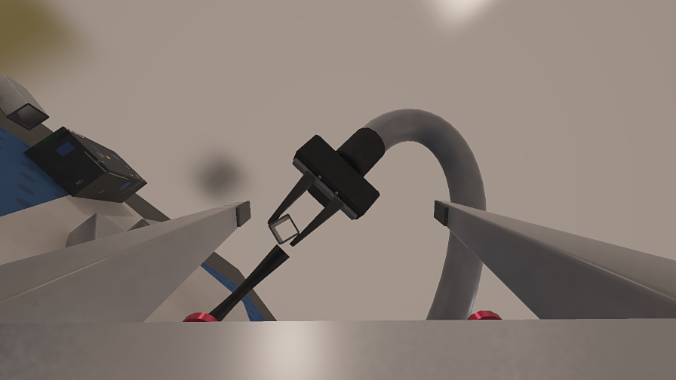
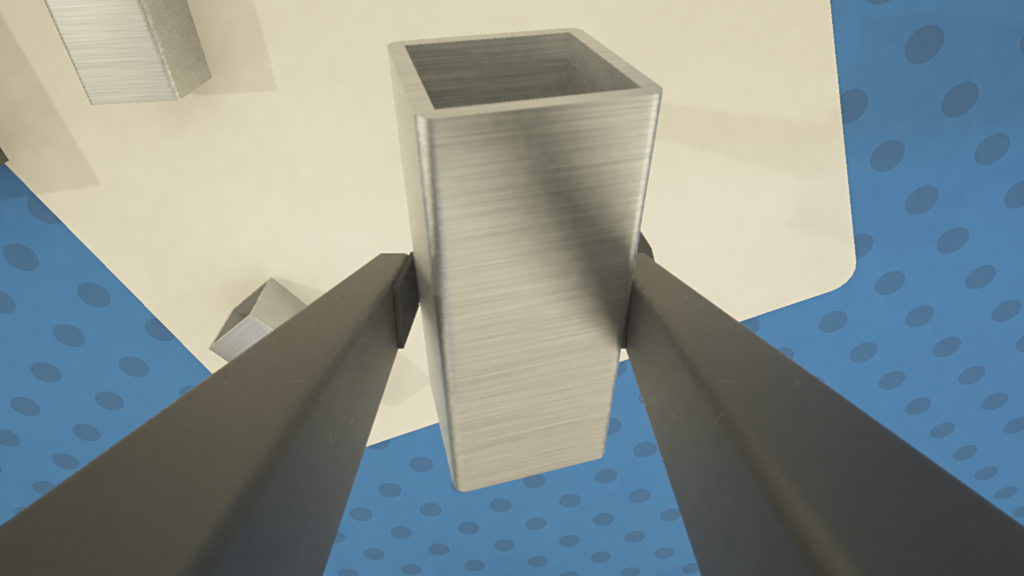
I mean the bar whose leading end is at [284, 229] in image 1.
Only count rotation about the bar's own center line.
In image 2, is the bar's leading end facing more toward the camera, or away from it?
Away
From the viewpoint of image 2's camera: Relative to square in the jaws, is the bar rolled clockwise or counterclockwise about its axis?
Counterclockwise
